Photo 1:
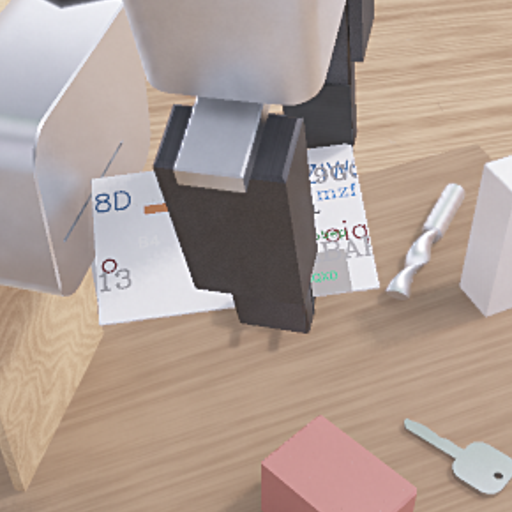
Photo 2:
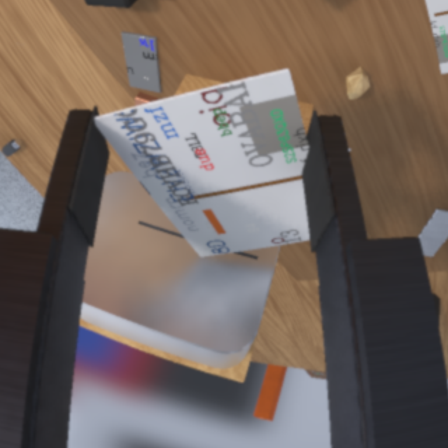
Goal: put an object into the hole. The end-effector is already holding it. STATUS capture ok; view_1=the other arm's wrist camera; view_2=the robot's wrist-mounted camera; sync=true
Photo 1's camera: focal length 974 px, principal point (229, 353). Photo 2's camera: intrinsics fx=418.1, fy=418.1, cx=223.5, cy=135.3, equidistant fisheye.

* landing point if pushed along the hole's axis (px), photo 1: (63, 244)
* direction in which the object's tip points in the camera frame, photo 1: [-0.99, 0.13, 0.03]

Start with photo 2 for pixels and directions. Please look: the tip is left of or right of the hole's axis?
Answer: right

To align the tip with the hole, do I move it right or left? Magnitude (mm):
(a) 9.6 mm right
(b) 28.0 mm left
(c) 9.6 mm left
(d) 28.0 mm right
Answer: b

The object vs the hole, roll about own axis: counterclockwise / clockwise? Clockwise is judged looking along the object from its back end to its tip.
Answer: counterclockwise

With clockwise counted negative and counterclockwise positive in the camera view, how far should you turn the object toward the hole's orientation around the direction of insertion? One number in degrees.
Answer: -17.0°
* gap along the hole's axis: 10.9 mm
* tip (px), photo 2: (263, 247)
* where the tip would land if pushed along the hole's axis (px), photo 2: (260, 258)
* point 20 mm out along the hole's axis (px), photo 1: (150, 197)
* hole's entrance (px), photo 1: (94, 188)
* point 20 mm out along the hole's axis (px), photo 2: (196, 217)
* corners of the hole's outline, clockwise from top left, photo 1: (121, 140), (122, 144), (65, 242), (64, 238)
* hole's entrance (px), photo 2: (196, 240)

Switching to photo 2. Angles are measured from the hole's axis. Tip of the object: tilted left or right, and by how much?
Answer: Right by 20.7°

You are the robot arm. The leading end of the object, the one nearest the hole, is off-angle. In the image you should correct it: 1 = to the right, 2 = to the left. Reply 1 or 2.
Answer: 2
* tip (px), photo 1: (95, 249)

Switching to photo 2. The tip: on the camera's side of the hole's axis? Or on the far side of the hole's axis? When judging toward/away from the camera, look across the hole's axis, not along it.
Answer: camera's side

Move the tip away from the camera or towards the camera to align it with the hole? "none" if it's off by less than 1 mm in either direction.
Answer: away
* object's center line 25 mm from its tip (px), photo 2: (247, 216)
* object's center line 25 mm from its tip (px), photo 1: (172, 239)

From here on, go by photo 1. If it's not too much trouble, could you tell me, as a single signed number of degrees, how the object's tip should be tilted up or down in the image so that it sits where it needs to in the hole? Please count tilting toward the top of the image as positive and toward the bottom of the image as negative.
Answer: +17.2°

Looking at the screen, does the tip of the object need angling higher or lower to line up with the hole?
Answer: Higher
